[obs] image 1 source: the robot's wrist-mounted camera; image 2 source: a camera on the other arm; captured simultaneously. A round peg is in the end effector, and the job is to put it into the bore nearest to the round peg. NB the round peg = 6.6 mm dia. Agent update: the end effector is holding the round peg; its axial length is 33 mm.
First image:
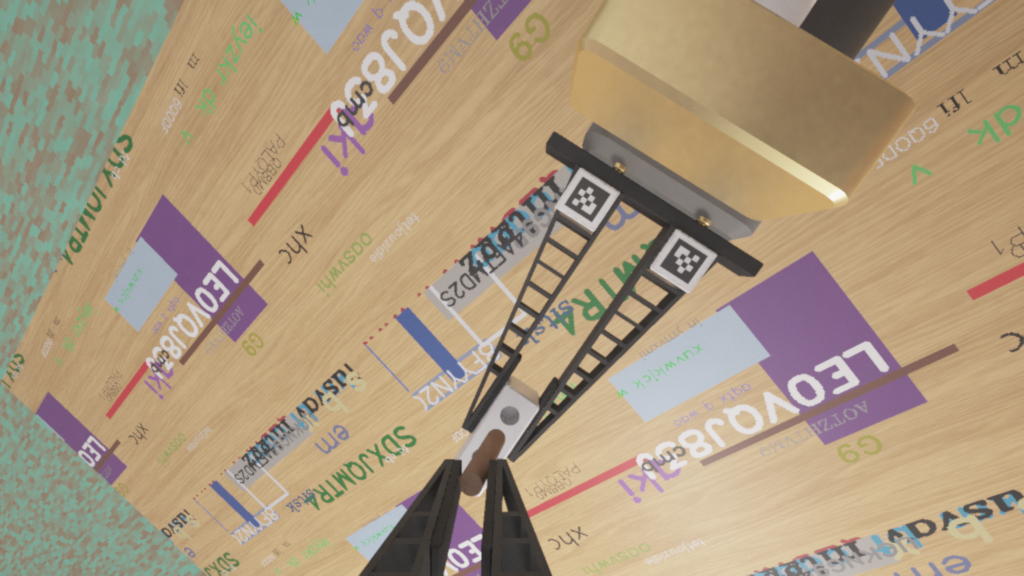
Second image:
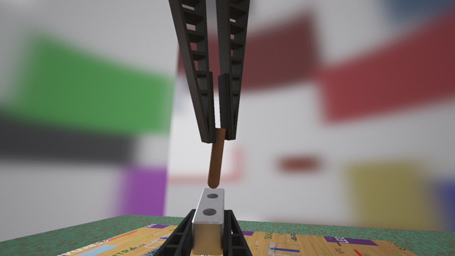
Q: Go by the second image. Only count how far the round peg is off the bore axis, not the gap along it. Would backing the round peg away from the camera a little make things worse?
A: Yes
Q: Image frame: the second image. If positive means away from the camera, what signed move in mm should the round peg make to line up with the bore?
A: -4.3 mm
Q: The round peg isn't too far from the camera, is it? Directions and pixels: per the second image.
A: Yes, it is.
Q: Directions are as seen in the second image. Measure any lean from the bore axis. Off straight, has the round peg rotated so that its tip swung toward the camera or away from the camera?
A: Toward the camera
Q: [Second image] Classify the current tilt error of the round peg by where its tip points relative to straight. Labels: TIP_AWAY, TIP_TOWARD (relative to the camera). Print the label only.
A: TIP_TOWARD
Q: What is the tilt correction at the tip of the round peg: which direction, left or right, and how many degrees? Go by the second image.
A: Right, 6°
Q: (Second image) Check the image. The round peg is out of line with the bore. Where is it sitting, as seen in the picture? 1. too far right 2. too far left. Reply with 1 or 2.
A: 1
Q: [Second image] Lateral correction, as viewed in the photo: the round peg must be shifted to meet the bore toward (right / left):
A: Left
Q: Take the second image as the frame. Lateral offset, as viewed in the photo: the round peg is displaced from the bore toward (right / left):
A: Right
